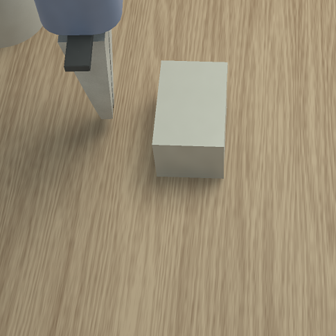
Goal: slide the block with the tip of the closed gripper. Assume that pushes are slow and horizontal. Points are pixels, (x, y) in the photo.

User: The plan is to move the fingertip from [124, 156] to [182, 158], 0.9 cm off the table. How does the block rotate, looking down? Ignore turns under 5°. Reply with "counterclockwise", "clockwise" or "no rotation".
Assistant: counterclockwise
